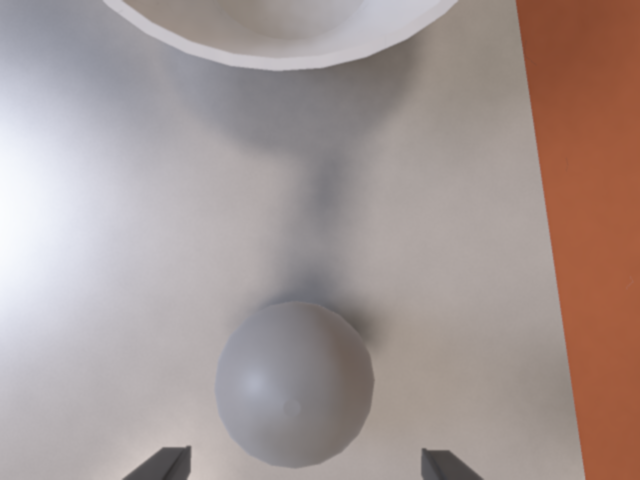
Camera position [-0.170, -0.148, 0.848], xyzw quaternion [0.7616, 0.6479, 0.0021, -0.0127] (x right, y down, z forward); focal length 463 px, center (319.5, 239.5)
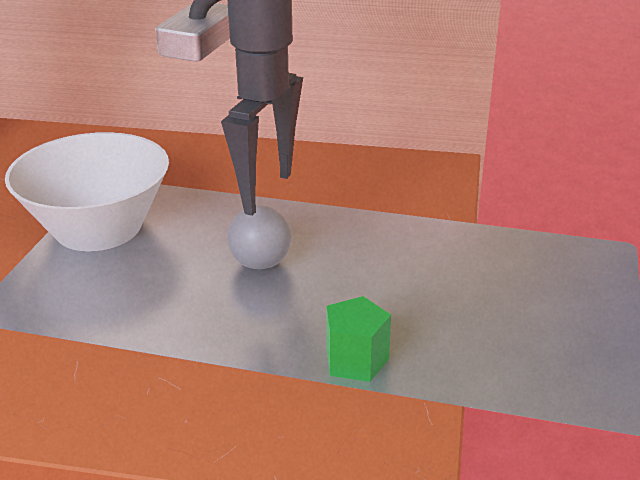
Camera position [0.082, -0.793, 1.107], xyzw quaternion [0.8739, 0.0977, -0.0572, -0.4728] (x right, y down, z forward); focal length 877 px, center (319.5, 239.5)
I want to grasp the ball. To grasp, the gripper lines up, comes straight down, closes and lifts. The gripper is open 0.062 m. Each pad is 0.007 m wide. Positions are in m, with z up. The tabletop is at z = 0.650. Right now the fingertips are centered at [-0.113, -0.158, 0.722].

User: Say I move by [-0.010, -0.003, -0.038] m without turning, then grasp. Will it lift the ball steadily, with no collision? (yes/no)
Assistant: yes

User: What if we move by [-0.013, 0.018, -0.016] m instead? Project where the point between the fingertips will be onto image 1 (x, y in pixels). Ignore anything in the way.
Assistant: [359, 382]

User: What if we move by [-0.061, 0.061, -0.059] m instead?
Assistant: [432, 216]
